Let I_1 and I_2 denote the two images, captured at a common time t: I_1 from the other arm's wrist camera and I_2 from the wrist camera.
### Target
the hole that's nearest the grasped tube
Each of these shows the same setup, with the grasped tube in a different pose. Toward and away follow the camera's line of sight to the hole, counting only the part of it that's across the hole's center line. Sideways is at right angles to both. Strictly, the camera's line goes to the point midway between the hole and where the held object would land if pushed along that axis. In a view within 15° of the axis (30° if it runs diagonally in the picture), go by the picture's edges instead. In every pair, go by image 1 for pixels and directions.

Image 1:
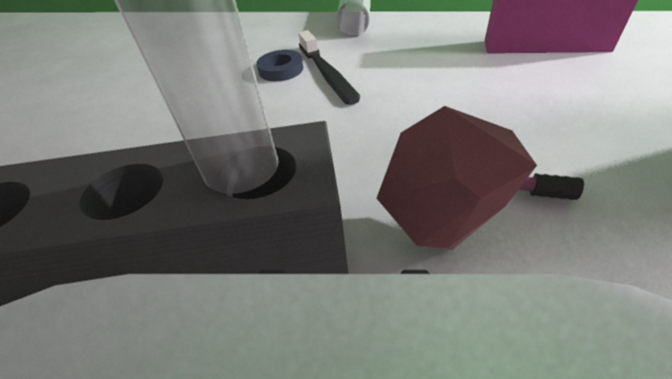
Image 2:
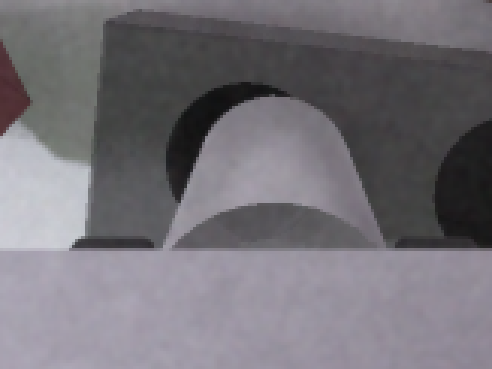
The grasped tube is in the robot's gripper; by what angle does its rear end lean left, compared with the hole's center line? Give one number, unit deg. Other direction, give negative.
0

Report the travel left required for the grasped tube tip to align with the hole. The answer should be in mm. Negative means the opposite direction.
-5.1
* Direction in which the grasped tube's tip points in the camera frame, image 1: [0.08, 0.63, 0.78]
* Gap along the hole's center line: 1.4 mm

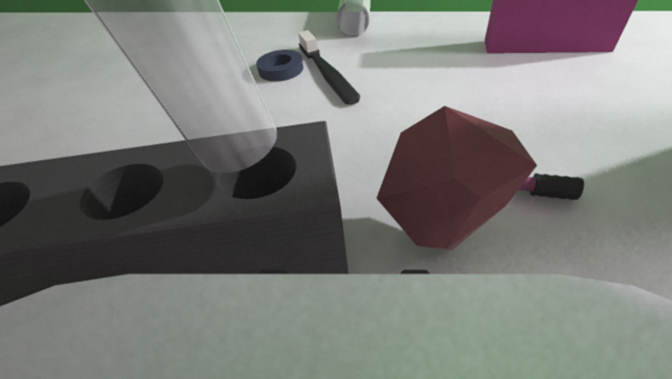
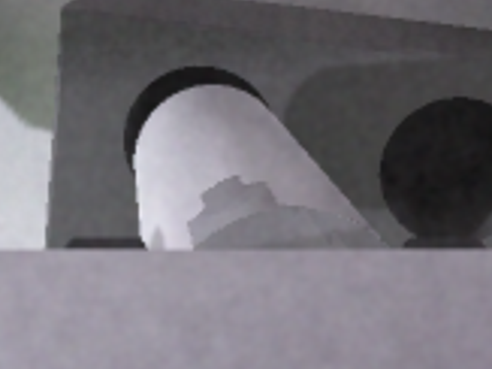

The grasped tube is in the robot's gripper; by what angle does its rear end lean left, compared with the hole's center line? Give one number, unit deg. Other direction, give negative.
+9

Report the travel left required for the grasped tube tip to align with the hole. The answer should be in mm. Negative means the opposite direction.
-2.8
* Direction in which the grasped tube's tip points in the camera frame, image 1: [0.21, 0.55, 0.81]
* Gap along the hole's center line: 12.2 mm

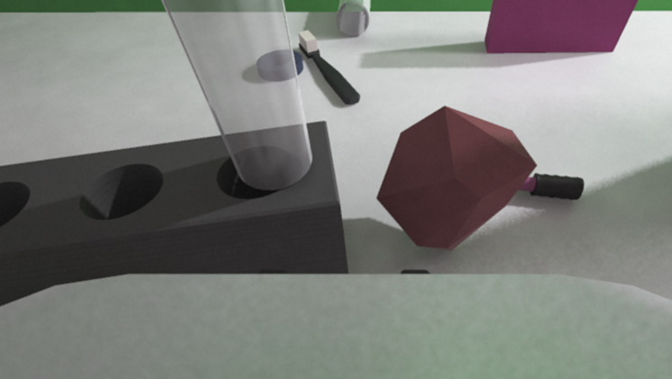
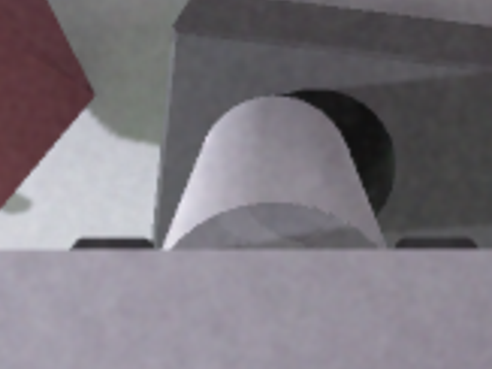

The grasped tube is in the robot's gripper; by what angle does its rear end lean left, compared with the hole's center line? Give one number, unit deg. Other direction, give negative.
+1

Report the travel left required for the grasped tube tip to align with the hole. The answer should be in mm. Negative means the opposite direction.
+7.6
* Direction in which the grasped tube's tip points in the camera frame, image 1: [0.06, 0.54, 0.84]
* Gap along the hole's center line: 1.6 mm

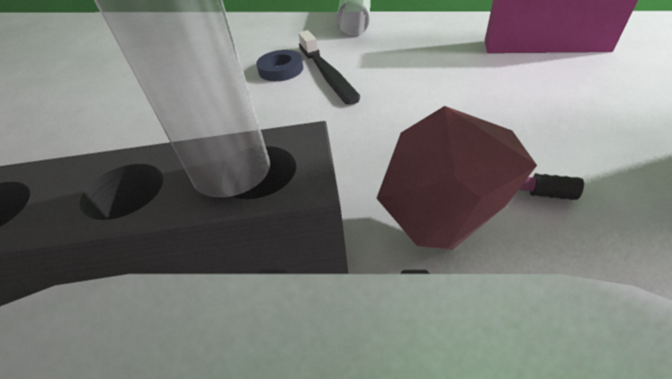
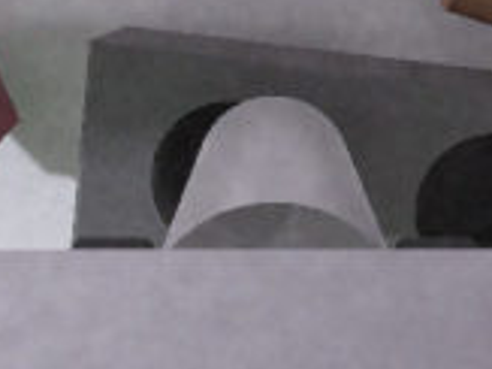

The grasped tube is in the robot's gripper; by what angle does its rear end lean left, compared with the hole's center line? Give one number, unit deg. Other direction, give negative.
0

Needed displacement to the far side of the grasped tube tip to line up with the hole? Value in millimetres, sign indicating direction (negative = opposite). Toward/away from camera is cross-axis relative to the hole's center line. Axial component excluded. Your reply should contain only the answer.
+1.4

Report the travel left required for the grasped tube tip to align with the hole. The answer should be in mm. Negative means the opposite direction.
-8.7
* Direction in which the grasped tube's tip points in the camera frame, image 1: [0.08, 0.63, 0.78]
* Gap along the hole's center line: 4.1 mm

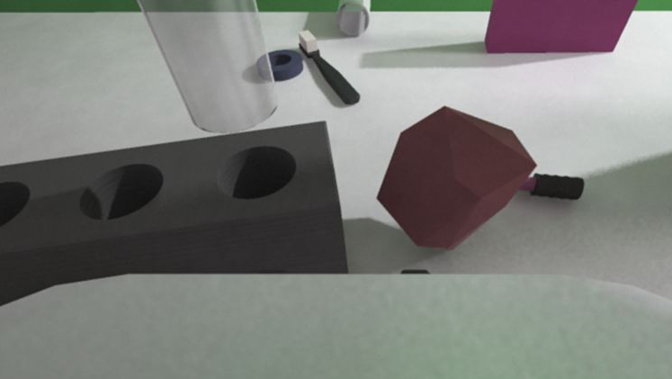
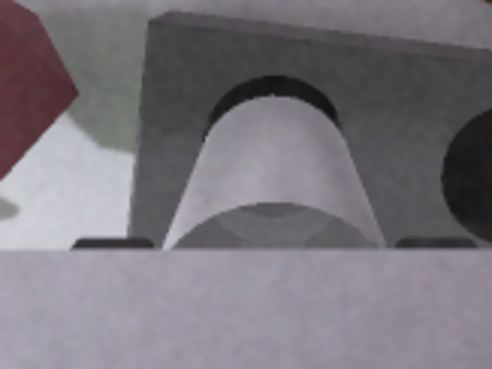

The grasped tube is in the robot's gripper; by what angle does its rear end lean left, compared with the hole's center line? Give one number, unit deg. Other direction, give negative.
0

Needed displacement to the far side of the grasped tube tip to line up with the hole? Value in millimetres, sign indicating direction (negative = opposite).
0.0

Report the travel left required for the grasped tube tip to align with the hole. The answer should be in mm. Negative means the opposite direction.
0.0
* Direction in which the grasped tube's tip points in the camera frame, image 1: [0.08, 0.63, 0.78]
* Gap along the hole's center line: 26.0 mm
